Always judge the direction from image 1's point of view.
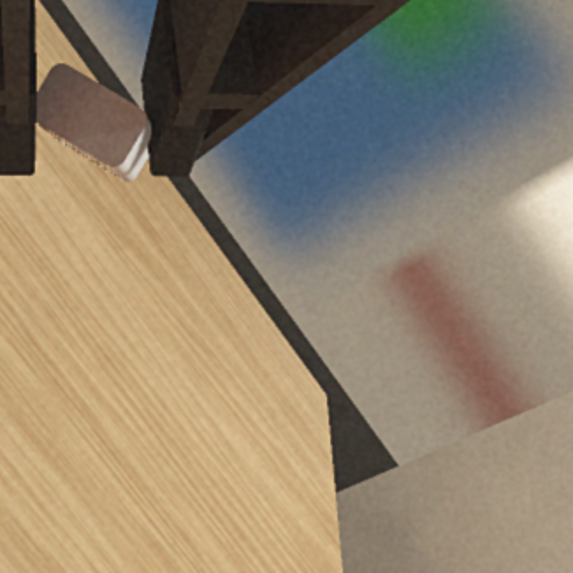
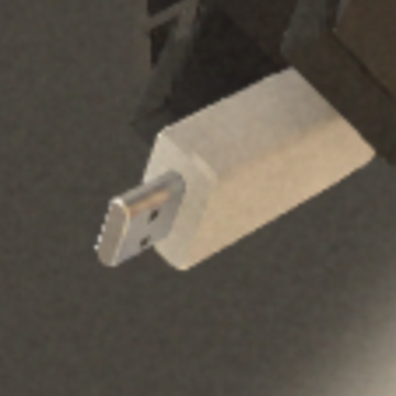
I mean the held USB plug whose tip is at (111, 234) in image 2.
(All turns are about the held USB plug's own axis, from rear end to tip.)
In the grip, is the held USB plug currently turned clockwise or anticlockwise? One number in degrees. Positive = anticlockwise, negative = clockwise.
-31

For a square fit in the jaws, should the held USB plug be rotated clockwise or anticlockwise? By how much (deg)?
31° anticlockwise

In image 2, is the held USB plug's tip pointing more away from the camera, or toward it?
Toward

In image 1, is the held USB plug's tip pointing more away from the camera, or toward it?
Away
